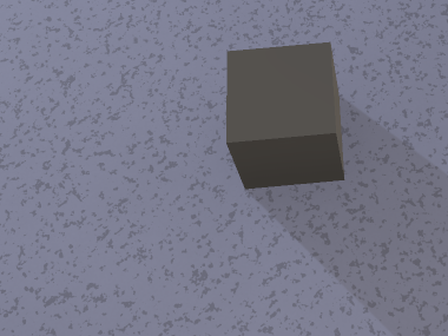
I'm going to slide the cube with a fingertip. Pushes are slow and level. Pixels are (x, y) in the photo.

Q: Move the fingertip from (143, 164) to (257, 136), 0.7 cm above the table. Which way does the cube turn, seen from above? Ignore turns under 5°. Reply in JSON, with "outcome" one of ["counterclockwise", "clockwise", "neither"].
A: {"outcome": "neither"}
